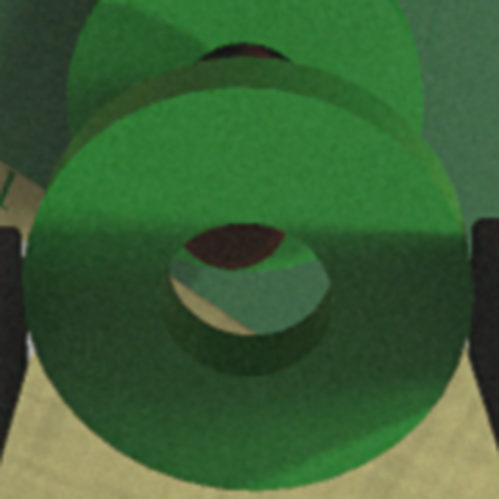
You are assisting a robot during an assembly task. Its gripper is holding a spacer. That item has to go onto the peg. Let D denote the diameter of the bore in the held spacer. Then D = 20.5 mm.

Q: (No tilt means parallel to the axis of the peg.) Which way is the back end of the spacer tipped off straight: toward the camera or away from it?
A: The back end is tipped away from the camera.
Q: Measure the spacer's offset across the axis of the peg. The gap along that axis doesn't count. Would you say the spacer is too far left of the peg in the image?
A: No
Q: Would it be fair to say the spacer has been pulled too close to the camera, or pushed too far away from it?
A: pushed
